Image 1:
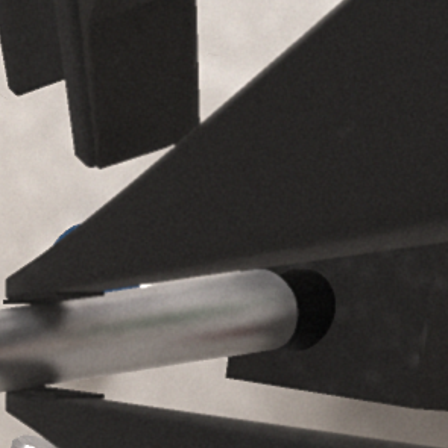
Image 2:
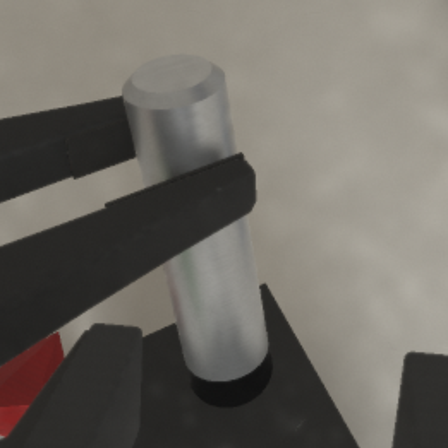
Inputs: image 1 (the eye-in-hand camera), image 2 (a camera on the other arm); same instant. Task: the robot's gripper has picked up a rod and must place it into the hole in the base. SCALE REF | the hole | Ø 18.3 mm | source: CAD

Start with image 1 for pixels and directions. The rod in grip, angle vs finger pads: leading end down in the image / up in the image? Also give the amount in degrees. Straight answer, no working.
Up, 9 deg
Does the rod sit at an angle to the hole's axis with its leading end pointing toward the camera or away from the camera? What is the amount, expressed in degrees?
Toward, 3 deg
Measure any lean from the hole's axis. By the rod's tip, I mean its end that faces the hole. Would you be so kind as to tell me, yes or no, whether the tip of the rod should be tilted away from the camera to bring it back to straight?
Yes
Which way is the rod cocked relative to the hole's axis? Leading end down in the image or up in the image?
Up
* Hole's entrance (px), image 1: (294, 310)
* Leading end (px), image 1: (271, 308)
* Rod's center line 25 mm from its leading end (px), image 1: (157, 326)
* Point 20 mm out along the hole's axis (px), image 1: (209, 303)
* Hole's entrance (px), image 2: (230, 368)
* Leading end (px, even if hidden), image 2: (227, 355)
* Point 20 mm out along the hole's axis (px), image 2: (219, 318)
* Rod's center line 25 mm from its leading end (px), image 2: (210, 266)
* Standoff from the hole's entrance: 5.5 mm
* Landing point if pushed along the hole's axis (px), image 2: (230, 368)
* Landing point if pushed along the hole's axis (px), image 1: (294, 310)
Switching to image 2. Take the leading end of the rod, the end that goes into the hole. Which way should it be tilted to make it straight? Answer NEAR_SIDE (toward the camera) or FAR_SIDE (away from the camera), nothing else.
FAR_SIDE
